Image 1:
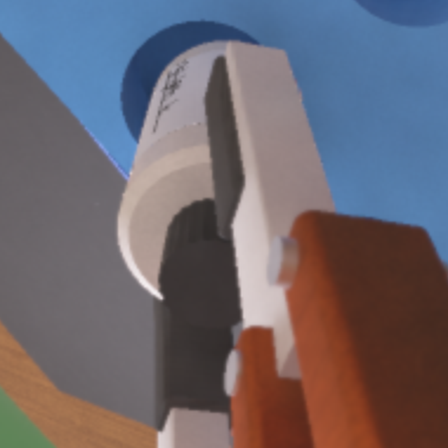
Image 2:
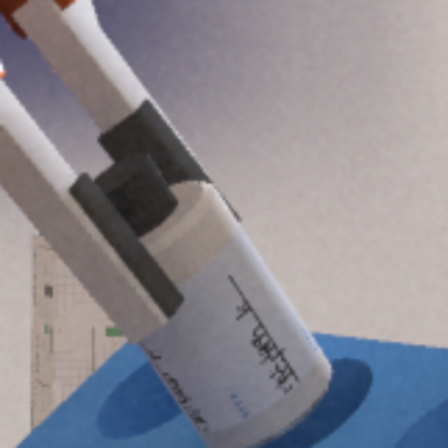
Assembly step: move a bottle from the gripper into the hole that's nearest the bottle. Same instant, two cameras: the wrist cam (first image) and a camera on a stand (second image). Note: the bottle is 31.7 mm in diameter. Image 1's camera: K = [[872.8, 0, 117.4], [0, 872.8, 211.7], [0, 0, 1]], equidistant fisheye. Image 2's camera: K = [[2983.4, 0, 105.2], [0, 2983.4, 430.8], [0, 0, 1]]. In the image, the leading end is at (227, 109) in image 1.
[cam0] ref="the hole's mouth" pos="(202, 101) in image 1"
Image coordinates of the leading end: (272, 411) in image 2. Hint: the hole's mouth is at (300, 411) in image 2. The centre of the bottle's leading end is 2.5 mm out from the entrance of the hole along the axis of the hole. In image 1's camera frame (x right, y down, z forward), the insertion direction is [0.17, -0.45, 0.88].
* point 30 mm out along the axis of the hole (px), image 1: (189, 157)
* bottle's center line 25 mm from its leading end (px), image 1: (223, 164)
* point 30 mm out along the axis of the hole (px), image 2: (230, 303)
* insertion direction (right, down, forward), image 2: [0.52, 0.75, 0.41]
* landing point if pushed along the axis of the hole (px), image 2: (278, 420)
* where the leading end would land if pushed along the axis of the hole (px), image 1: (228, 105)
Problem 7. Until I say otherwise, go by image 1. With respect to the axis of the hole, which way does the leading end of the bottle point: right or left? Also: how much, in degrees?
2° left
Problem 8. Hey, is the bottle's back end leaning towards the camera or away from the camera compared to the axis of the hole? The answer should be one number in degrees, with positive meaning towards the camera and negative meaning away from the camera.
-3
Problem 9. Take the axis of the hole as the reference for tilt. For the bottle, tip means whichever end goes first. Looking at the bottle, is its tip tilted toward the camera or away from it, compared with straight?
toward
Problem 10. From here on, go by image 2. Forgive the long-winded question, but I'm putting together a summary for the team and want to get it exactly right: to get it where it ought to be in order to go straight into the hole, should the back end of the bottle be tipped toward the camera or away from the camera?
Toward
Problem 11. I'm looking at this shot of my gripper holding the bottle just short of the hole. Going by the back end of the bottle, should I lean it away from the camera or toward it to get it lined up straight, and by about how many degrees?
Toward the camera, 3°
